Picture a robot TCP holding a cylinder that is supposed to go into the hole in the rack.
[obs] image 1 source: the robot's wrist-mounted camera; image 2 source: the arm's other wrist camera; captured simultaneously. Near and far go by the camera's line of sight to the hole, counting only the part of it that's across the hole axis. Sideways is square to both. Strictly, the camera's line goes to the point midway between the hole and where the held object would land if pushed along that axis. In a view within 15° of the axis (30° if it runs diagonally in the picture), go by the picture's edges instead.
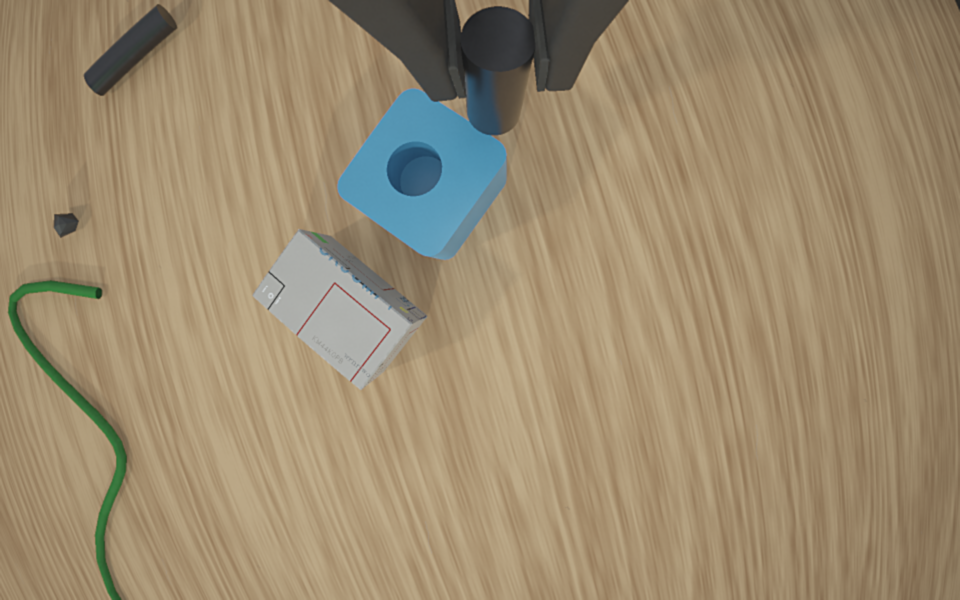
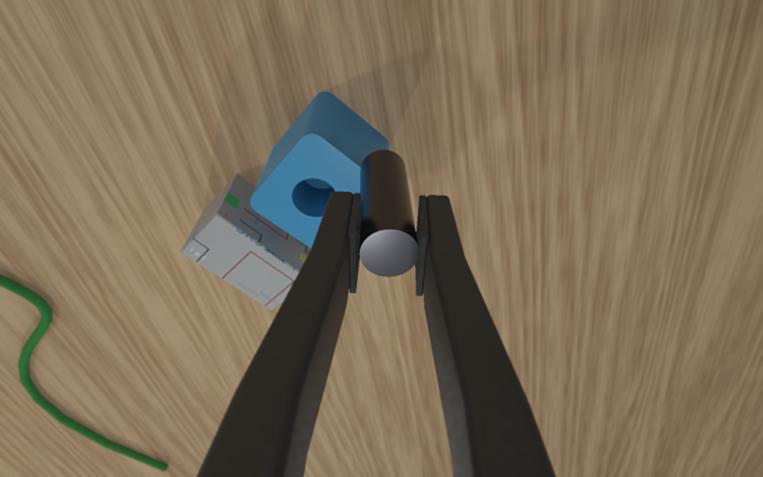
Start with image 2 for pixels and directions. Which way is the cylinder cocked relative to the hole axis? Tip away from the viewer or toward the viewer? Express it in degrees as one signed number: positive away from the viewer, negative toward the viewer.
2

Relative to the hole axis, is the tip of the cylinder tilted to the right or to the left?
Left

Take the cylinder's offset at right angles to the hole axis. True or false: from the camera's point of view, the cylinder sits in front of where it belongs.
True

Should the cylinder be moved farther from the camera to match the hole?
Yes

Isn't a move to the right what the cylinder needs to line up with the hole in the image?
No
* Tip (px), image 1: (493, 110)
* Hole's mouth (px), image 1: (414, 168)
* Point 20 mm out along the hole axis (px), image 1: (402, 155)
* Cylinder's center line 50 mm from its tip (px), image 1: (498, 43)
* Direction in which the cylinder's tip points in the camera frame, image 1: [-0.01, -0.02, 1.00]
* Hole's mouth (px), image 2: (314, 198)
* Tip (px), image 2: (383, 170)
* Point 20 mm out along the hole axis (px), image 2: (307, 226)
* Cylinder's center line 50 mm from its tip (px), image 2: (388, 248)
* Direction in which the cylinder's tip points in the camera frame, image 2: [-0.03, -0.57, 0.82]
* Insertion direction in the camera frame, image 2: [0.01, -0.59, 0.81]
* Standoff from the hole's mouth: 4 mm
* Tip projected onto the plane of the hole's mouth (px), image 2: (383, 165)
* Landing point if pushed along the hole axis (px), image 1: (494, 114)
